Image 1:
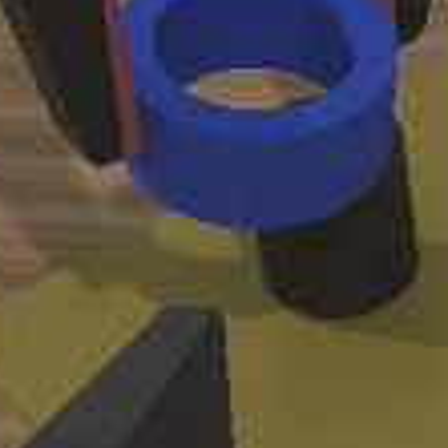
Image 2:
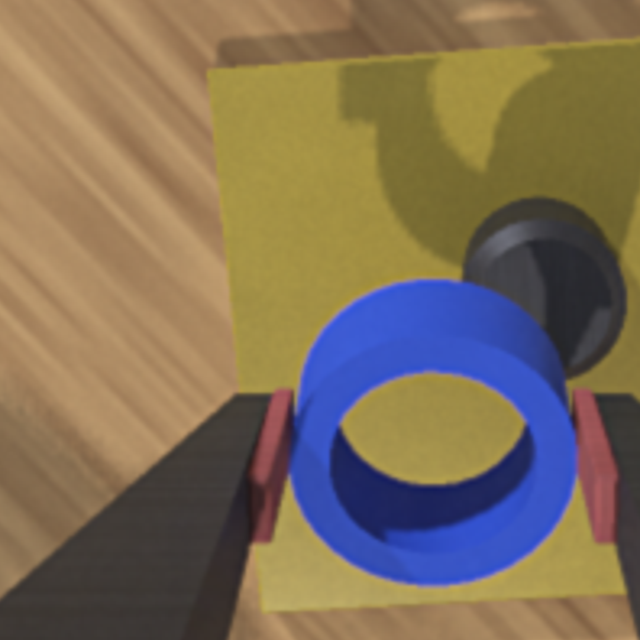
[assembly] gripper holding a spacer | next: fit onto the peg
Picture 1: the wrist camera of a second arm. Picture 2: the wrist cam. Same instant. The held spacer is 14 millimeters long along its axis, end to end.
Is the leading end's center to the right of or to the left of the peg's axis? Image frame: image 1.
Left
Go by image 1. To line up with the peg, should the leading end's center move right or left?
Right
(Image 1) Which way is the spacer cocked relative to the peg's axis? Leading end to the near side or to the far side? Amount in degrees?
Far side, 11°
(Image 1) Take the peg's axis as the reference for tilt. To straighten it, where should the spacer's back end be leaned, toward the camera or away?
It should be leaned away from the camera.
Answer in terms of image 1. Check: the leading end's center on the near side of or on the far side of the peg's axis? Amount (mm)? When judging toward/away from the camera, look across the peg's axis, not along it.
Near side, 14 mm
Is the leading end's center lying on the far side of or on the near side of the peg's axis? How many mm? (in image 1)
Near side, 14 mm
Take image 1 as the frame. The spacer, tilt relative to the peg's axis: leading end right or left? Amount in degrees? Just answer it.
Left, 8°
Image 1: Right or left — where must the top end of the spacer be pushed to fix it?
It must be pushed to the left.
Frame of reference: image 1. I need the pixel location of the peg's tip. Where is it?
[320, 131]
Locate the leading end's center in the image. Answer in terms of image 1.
[256, 133]
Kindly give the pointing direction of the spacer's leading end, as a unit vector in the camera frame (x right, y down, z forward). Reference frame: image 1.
[-0.15, 0.68, 0.71]
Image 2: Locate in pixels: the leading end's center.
[432, 400]
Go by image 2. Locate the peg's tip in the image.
[543, 306]
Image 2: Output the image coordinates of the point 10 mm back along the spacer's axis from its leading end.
[433, 445]
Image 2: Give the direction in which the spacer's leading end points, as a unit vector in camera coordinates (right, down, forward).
[0.00, -0.42, 0.91]
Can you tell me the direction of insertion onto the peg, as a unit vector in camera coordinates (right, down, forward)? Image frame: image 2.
[0.04, -0.19, 0.98]
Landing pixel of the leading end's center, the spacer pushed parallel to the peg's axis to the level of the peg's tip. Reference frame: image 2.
[436, 378]
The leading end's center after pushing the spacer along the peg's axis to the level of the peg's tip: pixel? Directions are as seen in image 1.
[270, 206]
